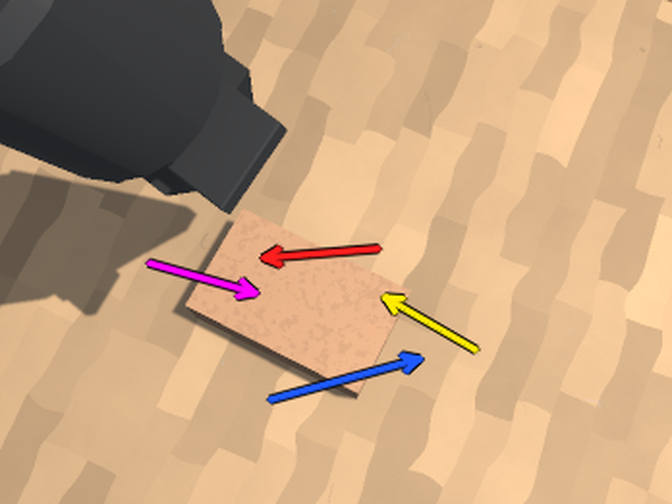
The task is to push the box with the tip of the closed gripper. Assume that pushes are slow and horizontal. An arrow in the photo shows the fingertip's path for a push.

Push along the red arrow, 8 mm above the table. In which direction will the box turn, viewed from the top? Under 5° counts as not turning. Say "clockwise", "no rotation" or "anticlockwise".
anticlockwise
